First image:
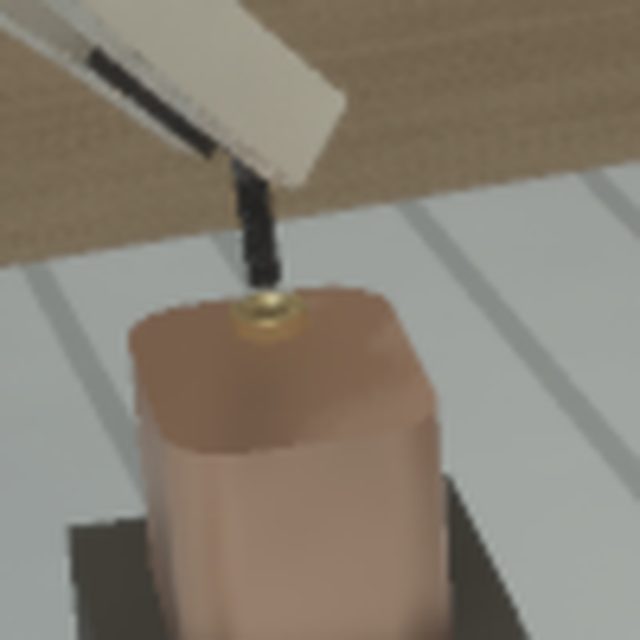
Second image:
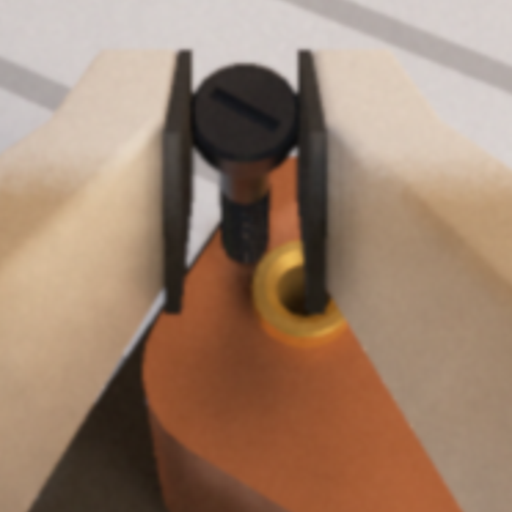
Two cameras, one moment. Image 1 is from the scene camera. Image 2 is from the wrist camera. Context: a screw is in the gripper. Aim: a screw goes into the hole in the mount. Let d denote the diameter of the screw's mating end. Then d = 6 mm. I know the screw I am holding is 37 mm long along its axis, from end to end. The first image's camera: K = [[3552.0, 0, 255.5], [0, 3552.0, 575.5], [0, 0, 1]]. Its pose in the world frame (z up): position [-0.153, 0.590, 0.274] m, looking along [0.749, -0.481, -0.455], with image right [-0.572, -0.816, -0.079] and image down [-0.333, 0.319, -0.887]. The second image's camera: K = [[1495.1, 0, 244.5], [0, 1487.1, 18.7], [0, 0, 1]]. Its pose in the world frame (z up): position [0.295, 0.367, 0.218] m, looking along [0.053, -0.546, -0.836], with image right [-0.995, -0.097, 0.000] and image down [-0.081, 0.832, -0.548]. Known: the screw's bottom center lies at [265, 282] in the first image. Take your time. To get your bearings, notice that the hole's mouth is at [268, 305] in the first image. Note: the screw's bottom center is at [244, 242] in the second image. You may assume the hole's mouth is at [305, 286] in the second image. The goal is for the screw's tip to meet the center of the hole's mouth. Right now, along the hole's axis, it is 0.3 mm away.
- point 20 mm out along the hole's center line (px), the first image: [259, 190]
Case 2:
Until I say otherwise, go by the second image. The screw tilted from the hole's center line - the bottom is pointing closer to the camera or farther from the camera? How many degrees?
farther, 4 degrees
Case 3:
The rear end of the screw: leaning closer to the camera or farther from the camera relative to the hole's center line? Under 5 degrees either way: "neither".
neither
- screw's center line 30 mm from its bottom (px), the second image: [244, 140]
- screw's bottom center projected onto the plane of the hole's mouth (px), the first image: [265, 283]
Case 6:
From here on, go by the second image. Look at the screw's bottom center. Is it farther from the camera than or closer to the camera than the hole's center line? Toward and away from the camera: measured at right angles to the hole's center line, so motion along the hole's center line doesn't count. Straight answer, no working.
farther
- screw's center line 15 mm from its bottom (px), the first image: [253, 199]
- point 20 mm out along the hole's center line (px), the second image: [311, 213]
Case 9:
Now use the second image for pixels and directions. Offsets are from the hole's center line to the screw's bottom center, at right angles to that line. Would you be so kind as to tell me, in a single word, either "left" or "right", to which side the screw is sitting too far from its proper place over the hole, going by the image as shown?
left
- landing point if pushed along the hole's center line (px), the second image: [244, 243]
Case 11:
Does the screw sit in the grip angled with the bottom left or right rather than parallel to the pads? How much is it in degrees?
0 degrees
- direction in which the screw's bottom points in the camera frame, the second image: [0.00, 0.49, 0.87]
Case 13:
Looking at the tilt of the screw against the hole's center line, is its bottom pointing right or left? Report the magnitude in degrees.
0 degrees
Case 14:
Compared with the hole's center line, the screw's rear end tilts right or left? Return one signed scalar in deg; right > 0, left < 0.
0
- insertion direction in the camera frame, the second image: [0.00, 0.55, 0.84]
